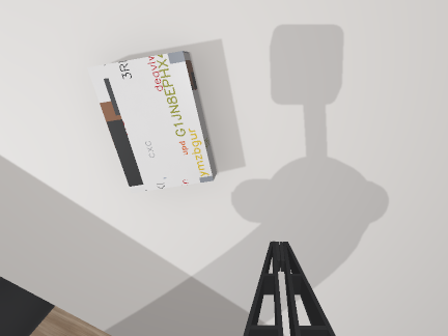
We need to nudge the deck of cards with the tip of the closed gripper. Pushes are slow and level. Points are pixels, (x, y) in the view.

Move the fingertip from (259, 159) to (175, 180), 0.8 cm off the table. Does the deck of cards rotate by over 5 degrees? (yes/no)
yes
